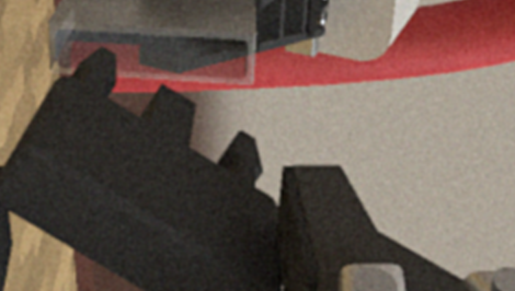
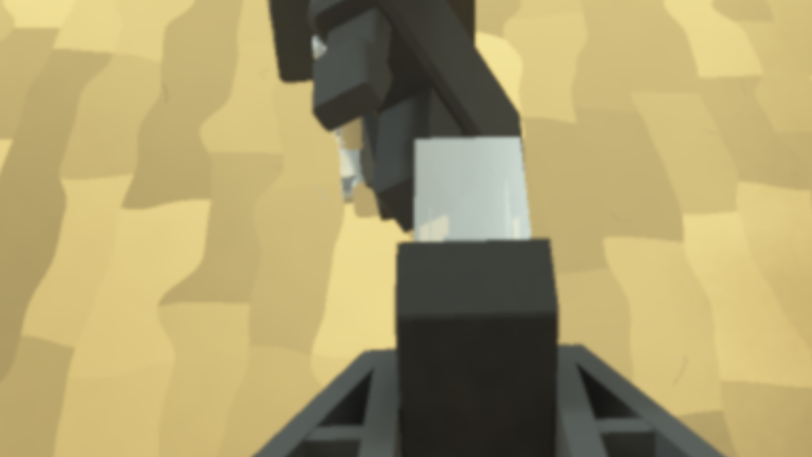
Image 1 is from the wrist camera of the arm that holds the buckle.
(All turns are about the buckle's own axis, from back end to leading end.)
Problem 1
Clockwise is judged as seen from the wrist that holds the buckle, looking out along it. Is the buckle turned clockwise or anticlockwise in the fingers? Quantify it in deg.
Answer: Clockwise, 30.4 deg
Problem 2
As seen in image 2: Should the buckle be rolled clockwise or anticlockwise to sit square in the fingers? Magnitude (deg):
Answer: Clockwise, 30.4 deg
